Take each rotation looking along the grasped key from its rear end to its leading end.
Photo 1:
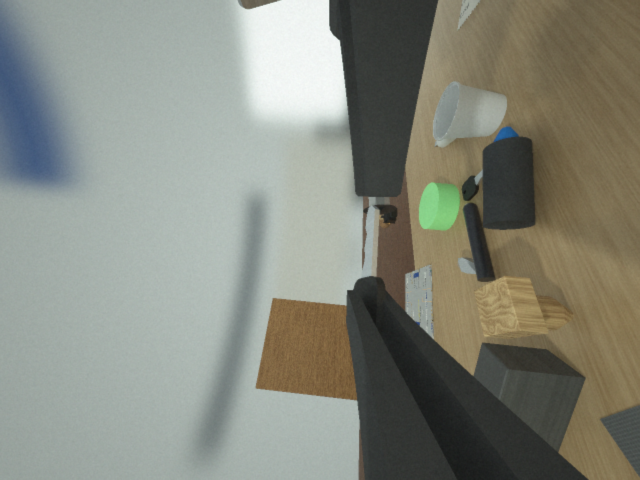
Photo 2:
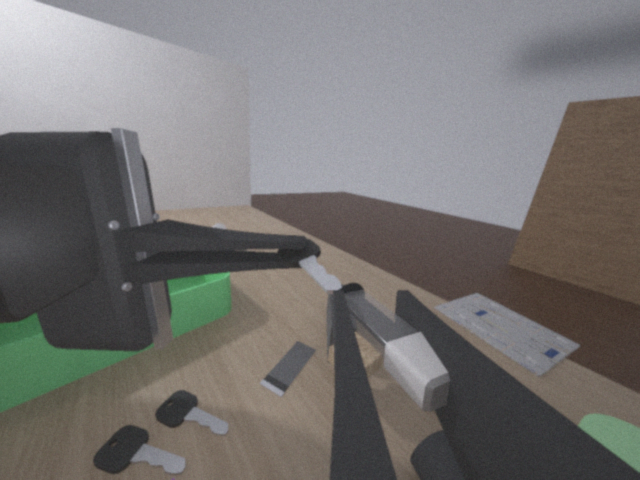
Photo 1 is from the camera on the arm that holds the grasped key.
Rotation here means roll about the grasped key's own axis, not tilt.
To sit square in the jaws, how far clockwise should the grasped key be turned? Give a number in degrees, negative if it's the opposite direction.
-15
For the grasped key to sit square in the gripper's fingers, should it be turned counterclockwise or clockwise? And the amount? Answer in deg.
counterclockwise, 15°
